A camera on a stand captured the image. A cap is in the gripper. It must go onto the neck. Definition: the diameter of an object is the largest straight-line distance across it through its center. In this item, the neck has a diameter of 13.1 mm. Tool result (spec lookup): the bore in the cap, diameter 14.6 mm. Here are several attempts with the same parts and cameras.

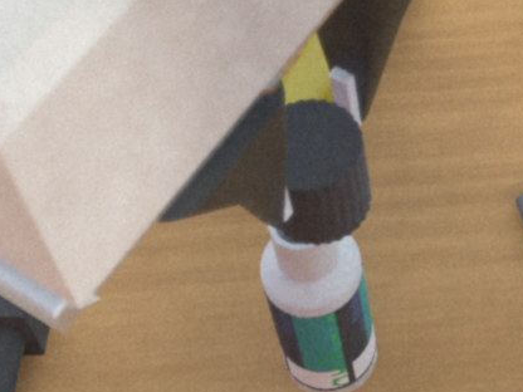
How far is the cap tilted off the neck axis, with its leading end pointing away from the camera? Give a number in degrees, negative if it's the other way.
0
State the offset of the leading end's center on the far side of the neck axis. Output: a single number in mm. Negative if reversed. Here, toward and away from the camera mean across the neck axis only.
-5
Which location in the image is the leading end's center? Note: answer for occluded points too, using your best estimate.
(320,199)
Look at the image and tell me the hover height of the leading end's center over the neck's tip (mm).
15 mm

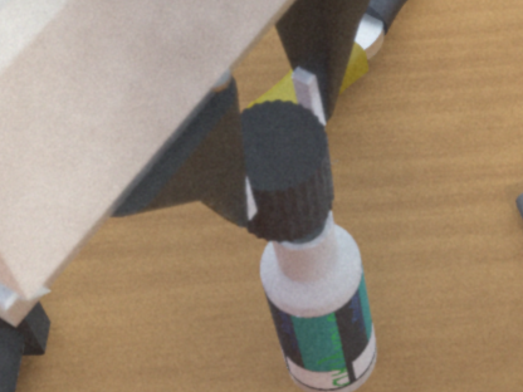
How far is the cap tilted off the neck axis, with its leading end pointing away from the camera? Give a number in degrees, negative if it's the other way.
2
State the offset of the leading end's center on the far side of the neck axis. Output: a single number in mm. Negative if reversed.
0
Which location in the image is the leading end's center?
(283,197)
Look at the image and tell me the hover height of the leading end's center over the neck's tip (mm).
11 mm

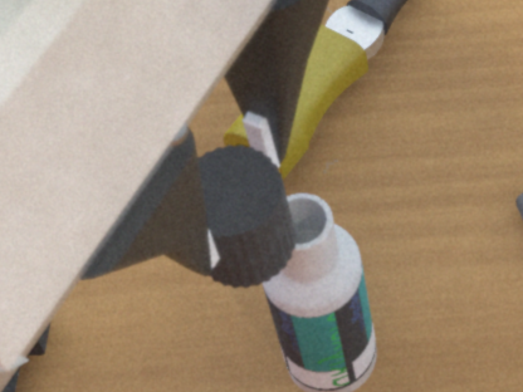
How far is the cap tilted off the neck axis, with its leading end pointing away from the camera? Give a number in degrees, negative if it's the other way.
0
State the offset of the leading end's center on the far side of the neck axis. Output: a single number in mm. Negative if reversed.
-4
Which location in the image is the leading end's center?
(245,242)
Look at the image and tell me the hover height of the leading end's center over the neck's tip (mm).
4 mm

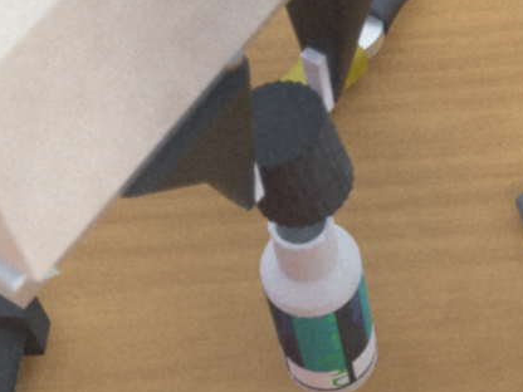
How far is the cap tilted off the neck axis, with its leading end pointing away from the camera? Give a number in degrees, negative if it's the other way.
-6
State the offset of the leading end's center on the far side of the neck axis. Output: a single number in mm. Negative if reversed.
-2
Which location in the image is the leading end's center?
(304,184)
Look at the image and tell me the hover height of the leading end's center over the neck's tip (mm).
17 mm

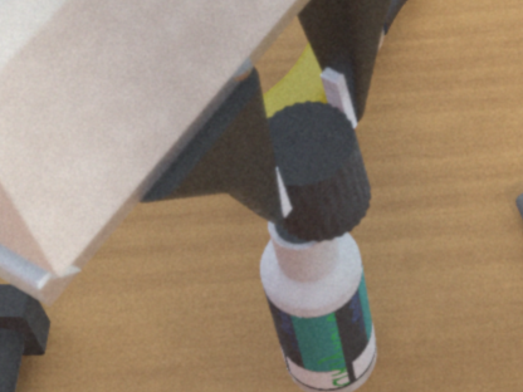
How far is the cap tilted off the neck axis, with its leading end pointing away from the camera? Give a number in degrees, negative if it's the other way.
-4
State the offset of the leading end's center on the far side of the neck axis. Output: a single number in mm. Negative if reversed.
2
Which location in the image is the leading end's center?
(322,199)
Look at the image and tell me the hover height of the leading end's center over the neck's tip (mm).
3 mm

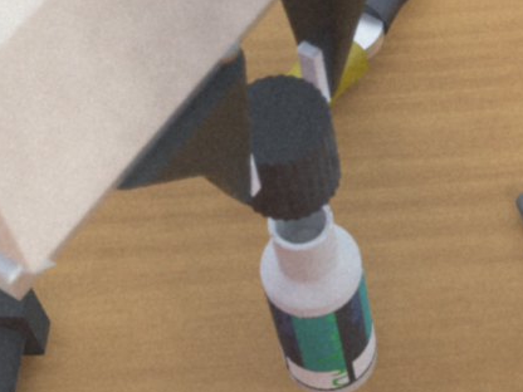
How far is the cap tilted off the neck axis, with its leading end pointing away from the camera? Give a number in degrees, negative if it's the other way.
0
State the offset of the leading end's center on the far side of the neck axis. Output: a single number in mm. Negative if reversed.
0
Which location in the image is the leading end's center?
(289,176)
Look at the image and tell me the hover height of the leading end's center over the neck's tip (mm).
17 mm

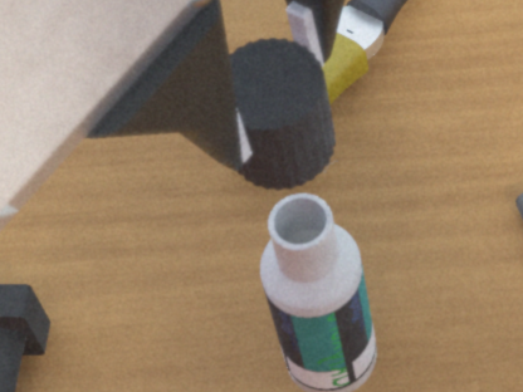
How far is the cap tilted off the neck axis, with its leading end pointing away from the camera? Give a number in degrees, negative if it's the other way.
0
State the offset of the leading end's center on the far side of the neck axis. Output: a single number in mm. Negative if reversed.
0
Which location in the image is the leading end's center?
(282,144)
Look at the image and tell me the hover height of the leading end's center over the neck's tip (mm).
29 mm

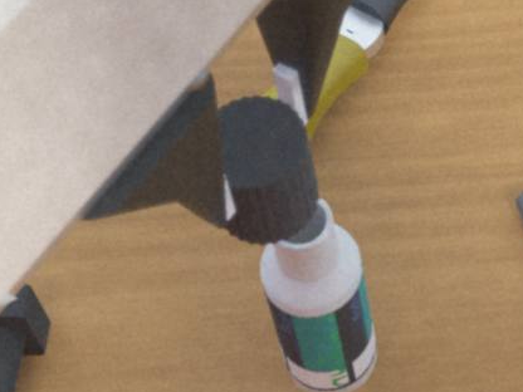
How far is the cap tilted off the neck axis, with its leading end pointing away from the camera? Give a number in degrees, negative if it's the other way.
0
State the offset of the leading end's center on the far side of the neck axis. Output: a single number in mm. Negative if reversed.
-5
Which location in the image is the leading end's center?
(267,198)
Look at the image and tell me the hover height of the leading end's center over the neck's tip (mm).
19 mm
